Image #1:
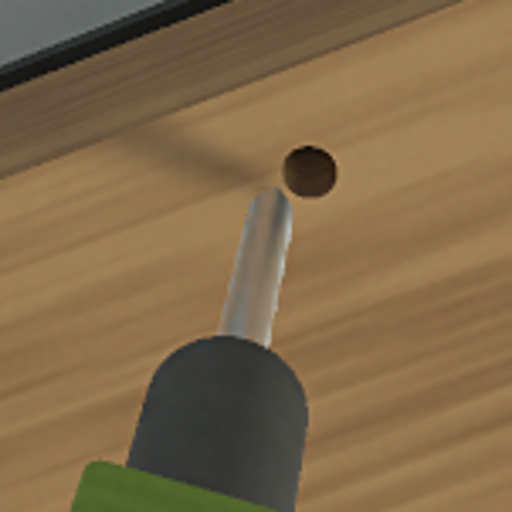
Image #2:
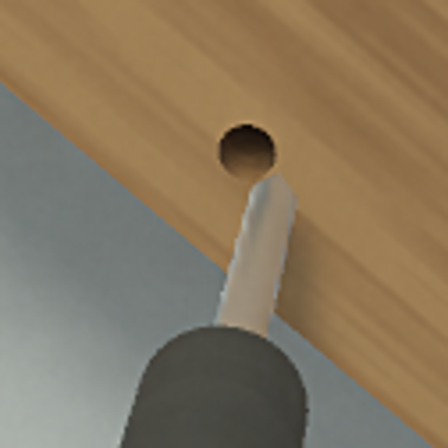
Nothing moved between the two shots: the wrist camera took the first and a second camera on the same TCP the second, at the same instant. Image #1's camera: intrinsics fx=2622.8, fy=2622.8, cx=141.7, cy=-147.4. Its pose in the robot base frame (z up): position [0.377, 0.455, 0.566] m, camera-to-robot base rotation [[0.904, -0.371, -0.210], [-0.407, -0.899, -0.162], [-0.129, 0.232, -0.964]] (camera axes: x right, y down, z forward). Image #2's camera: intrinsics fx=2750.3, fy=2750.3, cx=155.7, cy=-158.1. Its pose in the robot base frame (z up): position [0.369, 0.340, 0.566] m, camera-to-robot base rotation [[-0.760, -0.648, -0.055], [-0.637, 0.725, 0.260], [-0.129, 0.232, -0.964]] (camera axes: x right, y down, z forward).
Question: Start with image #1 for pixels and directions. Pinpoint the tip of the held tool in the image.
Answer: (276, 189)
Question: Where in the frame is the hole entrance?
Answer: (309, 172)
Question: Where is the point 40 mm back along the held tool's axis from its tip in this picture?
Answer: (219, 443)
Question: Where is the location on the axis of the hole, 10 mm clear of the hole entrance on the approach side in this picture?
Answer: (299, 224)
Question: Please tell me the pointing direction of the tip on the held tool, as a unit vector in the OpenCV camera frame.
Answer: [0.13, -0.23, 0.96]
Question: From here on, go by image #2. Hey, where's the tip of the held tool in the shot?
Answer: (278, 176)
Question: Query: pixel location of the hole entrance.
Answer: (247, 152)
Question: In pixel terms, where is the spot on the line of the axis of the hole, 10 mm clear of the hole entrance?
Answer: (232, 205)
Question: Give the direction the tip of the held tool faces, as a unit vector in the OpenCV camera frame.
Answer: [0.13, -0.23, 0.96]
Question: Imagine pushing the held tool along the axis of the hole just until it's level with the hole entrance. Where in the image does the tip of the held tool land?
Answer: (279, 175)
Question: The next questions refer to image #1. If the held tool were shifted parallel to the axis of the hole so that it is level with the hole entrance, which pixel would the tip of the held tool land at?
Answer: (276, 188)
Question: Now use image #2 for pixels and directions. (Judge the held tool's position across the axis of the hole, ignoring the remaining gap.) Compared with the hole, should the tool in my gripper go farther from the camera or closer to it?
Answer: It should go closer to the camera.
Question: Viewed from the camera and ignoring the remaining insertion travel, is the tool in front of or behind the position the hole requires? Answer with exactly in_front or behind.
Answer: behind
